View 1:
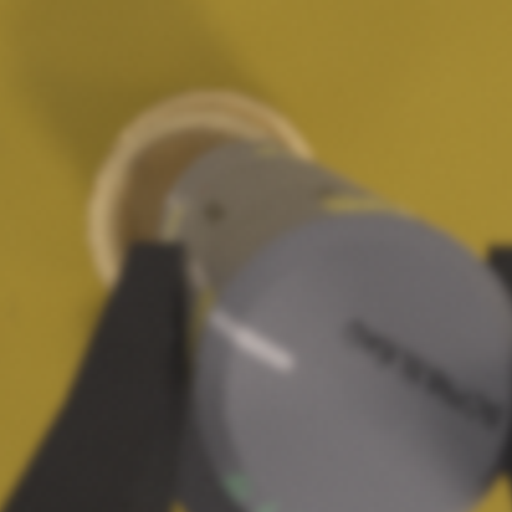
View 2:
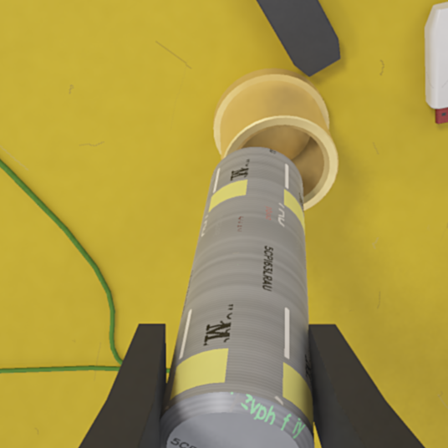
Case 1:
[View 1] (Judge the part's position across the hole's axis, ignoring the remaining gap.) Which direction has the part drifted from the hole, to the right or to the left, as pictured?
It has drifted to the right.
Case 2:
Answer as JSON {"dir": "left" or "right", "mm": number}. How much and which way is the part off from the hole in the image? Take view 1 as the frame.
{"dir": "right", "mm": 7.3}
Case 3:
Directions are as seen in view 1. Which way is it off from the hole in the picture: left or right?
Right
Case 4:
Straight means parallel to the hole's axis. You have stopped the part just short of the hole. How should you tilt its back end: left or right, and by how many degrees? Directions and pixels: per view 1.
Left, 7°
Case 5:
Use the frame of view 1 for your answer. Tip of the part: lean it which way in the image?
Right
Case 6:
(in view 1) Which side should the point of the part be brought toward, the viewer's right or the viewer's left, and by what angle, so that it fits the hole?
The viewer's right, 7°
